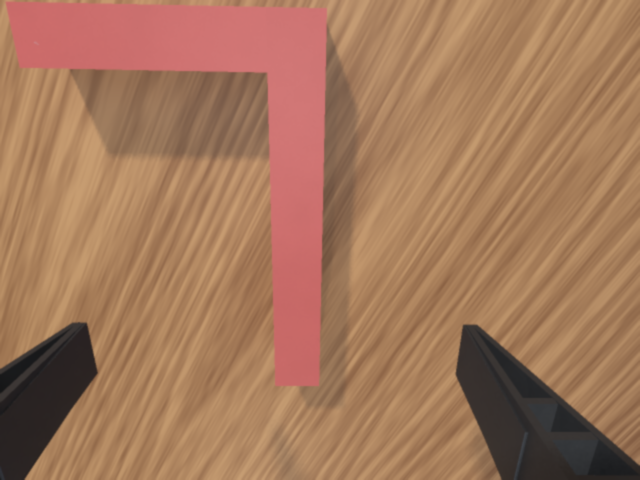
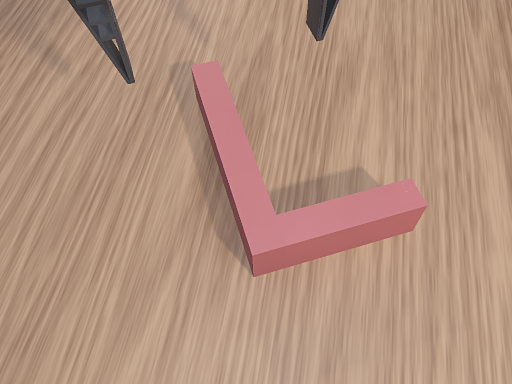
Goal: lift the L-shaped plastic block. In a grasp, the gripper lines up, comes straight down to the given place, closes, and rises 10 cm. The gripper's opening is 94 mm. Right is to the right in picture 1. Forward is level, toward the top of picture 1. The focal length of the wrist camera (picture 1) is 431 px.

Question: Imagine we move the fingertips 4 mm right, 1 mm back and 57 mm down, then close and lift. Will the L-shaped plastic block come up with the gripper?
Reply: No

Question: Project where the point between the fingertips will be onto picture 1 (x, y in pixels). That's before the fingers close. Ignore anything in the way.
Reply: [299, 260]

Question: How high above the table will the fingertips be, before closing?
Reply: 34 mm

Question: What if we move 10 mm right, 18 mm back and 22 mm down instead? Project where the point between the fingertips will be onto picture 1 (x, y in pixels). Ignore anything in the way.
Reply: [316, 354]

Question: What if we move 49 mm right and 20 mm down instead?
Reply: [445, 308]

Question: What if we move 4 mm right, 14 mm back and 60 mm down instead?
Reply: [301, 288]

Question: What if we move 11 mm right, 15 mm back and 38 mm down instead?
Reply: [319, 320]

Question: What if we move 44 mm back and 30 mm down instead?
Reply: [288, 401]

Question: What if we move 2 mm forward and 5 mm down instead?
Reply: [277, 332]

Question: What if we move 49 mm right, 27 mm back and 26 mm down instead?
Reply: [432, 371]

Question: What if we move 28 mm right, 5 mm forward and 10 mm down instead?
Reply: [382, 313]
